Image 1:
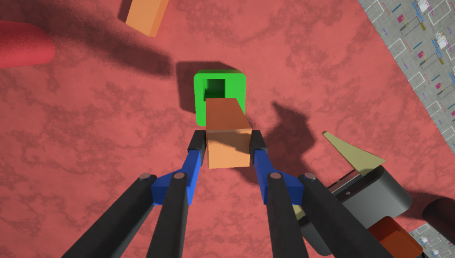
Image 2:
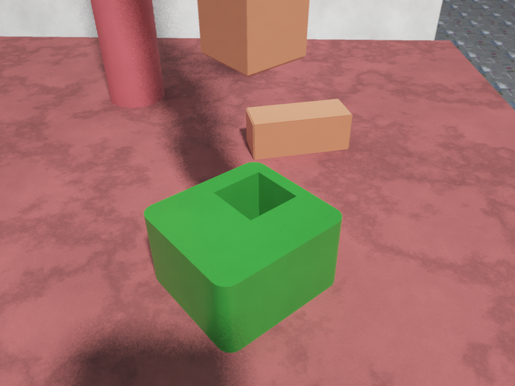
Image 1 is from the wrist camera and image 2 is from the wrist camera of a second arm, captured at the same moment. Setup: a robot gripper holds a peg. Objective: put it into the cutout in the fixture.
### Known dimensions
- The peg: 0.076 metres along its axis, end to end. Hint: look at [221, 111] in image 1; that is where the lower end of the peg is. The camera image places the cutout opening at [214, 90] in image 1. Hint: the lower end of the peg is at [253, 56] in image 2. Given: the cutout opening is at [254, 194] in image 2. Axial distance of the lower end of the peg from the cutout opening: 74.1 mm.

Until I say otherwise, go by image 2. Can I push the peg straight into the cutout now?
Not yet. Swing the peg's rear end 3 degrees away from the viewer, pivoting on its tip. Shift the peg 10.0 mm away from the viewer. Then guide it straight in.
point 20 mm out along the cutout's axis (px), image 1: [213, 93]
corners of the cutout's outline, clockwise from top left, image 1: [202, 79], [225, 79], [225, 101], [203, 101]
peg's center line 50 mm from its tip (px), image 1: [225, 133]
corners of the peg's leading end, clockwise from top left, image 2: [205, 54], [257, 39], [301, 58], [248, 76]
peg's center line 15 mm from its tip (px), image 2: [252, 17]
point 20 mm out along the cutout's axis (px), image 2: [254, 160]
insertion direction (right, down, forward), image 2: [0.01, 0.82, 0.58]
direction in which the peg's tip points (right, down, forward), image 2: [0.00, 0.78, 0.62]
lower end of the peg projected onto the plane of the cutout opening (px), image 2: [255, 206]
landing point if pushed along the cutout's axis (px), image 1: [220, 94]
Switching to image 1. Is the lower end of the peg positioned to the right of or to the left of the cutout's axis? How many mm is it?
right, 7.9 mm
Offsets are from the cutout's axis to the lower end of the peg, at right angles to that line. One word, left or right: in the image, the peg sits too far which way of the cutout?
right
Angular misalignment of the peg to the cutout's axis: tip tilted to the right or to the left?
left
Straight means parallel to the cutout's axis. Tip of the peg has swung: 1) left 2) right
1
